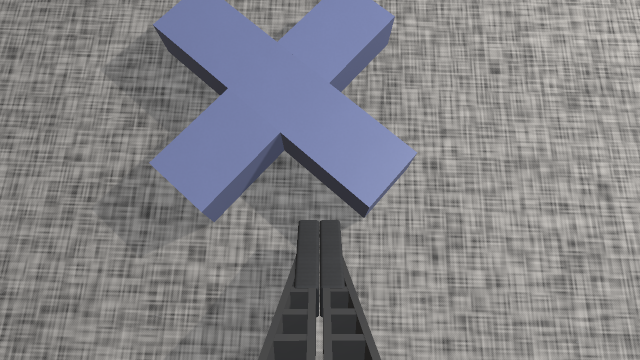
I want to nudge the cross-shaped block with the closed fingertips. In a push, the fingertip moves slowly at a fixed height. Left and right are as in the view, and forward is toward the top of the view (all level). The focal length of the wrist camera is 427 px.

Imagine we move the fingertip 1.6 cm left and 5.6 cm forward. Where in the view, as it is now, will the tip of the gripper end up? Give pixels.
[280, 96]

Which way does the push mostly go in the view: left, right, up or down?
up

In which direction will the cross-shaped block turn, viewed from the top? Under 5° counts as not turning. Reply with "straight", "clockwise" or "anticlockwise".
straight
